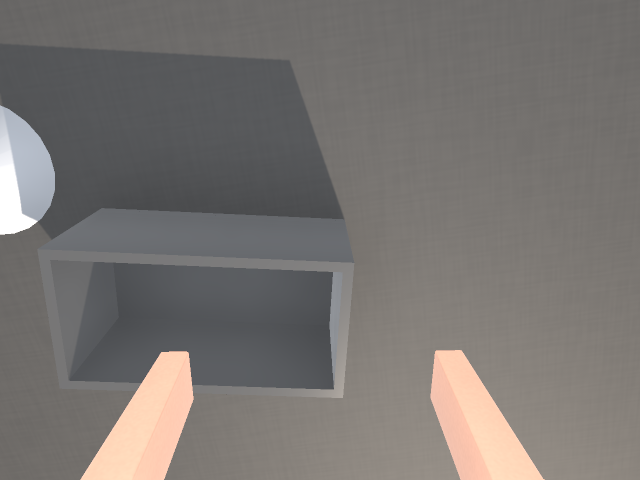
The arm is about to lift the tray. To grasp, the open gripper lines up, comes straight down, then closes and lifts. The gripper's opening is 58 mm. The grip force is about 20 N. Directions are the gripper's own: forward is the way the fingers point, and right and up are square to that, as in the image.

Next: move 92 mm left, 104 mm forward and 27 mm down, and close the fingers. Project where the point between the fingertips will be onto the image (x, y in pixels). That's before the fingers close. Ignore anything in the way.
(116, 289)

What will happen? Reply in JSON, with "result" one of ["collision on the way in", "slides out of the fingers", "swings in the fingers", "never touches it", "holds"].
{"result": "holds"}

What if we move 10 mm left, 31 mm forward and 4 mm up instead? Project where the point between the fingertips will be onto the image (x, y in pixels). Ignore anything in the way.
(277, 303)

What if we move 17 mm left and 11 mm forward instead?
(246, 349)
